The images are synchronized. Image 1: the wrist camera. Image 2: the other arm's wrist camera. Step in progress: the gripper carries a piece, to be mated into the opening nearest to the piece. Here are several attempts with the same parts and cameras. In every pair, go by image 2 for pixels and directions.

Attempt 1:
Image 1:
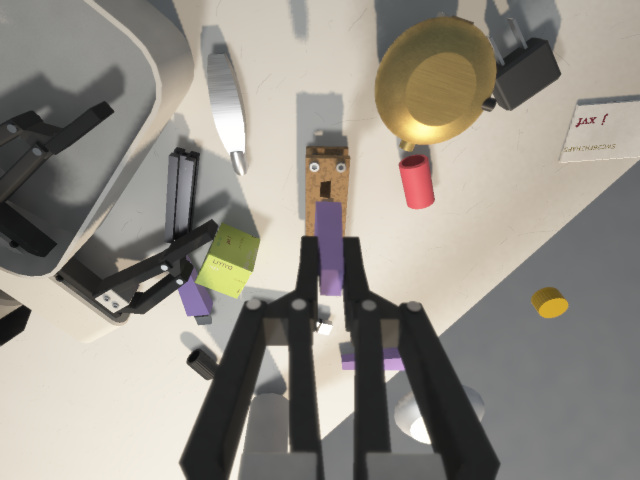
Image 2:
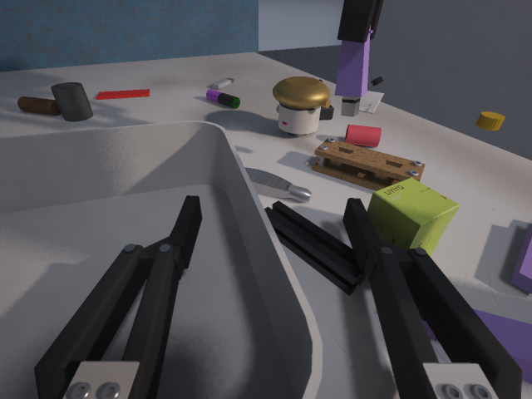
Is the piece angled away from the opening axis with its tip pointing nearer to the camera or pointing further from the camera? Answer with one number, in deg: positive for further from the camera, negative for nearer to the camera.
-2
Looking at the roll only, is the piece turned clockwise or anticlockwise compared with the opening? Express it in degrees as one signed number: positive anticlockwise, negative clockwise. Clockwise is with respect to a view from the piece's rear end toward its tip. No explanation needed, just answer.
-2
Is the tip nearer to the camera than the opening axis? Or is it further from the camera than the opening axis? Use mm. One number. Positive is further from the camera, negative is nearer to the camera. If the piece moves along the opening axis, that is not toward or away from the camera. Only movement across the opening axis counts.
1.0
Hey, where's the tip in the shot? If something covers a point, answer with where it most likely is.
[348, 115]
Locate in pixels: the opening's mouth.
[345, 150]
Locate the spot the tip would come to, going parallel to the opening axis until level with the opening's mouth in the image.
[341, 149]
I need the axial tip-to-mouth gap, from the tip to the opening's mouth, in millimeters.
29.1 mm

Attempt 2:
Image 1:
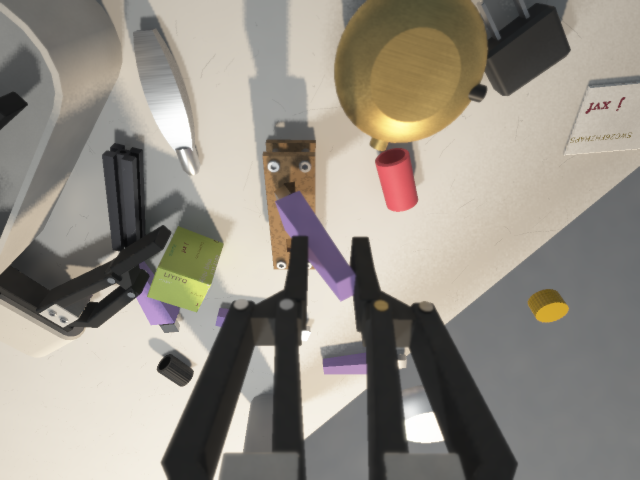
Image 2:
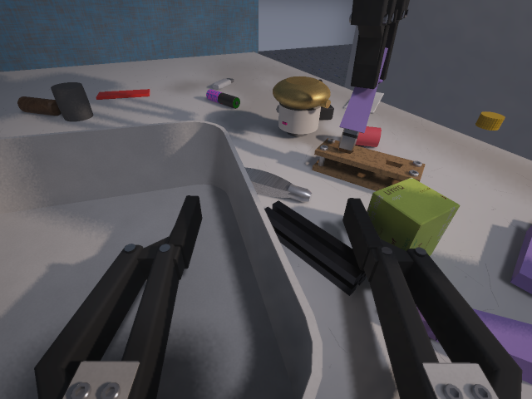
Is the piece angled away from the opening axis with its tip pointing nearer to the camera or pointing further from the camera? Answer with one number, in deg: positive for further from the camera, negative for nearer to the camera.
-24
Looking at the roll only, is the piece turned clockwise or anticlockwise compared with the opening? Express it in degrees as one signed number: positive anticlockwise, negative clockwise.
12
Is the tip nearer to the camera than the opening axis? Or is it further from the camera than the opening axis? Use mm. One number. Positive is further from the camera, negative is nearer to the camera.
-4.1
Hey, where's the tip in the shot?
[345, 149]
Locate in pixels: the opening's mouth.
[345, 150]
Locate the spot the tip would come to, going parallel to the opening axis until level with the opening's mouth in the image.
[344, 152]
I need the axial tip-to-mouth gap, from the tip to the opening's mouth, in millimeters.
3.3 mm

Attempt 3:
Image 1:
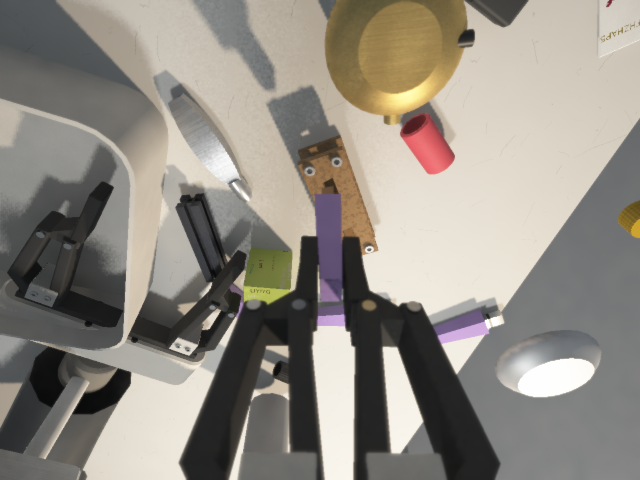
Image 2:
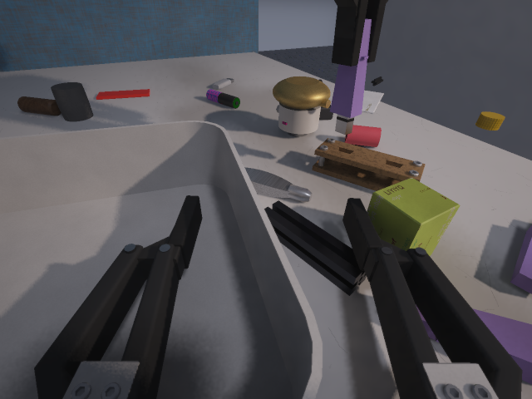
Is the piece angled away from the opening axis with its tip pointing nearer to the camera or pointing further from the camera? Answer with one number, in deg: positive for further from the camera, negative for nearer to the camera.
-1
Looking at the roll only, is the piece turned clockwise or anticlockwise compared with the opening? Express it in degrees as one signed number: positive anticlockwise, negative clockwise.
-19
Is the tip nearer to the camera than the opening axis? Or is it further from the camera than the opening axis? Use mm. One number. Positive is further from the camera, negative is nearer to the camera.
0.3
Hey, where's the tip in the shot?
[342, 132]
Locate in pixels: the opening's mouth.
[345, 150]
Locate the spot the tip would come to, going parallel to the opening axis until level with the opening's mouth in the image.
[339, 149]
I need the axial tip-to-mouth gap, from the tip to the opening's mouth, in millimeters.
15.3 mm
